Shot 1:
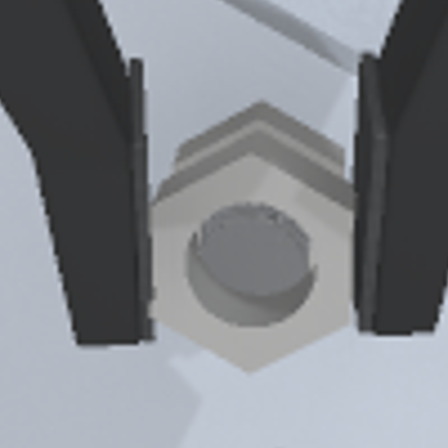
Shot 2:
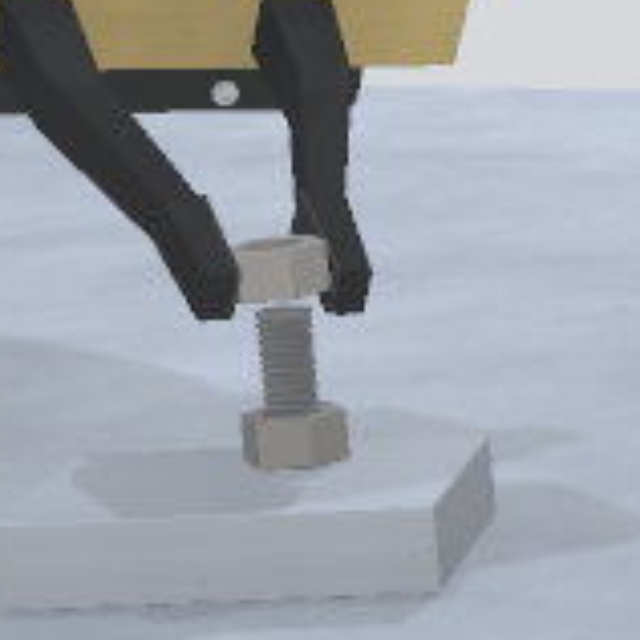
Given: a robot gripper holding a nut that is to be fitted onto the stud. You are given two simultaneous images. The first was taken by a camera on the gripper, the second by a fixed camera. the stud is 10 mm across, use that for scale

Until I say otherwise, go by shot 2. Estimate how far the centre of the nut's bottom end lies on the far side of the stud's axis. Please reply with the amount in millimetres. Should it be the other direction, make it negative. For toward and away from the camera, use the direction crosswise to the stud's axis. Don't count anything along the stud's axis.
4
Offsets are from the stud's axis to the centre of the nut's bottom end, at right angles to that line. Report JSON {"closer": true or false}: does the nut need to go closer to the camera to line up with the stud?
{"closer": true}
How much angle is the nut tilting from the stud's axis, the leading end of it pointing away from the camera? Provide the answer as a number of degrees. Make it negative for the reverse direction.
1
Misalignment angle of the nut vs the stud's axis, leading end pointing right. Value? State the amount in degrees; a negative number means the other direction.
2
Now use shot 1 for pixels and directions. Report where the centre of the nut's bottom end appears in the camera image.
(258, 235)
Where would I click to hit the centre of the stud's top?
(252, 271)
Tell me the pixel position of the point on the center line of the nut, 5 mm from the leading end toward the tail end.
(254, 253)
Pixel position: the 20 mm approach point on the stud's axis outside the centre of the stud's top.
(242, 350)
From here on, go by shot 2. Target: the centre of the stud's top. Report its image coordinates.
(282, 309)
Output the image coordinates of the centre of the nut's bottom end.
(278, 293)
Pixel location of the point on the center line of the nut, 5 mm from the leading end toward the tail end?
(274, 265)
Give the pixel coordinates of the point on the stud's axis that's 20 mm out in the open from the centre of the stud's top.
(271, 193)
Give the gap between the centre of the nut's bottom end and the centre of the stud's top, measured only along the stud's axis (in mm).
2
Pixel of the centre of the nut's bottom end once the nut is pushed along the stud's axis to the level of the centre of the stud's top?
(279, 306)
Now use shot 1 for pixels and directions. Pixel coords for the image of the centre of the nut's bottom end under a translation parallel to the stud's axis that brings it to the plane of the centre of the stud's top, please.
(259, 228)
